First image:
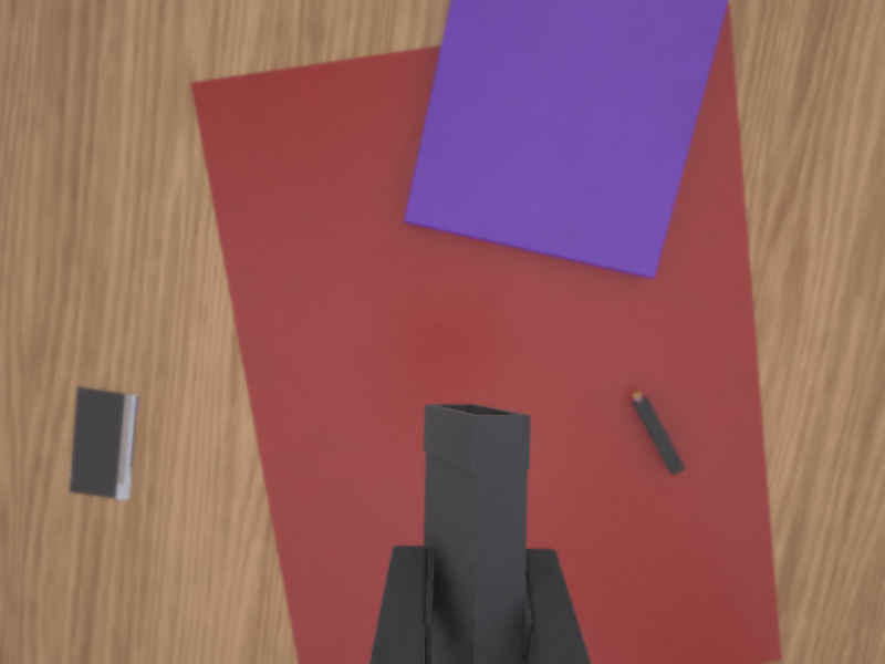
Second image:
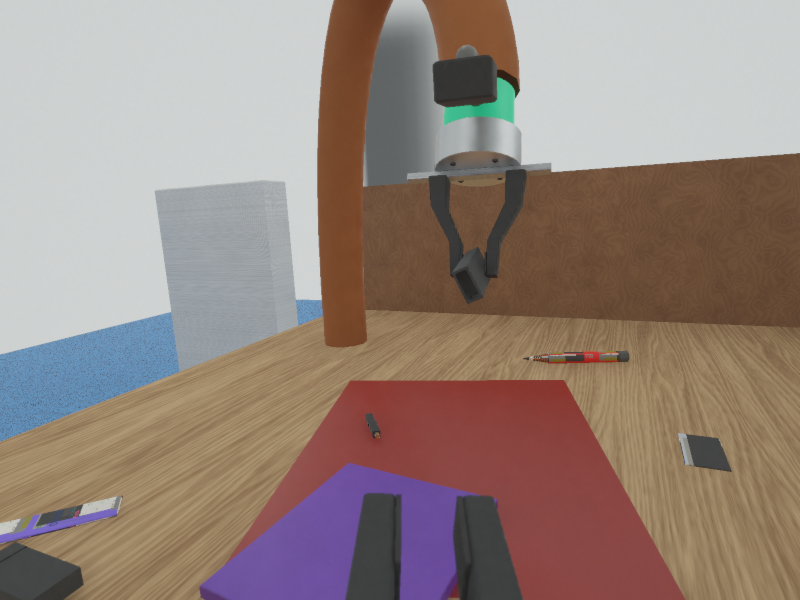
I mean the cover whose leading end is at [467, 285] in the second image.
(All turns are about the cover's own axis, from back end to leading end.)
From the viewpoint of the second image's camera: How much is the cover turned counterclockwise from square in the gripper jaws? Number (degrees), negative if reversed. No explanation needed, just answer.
24
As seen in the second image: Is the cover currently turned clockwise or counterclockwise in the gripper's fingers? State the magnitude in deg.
24° counterclockwise
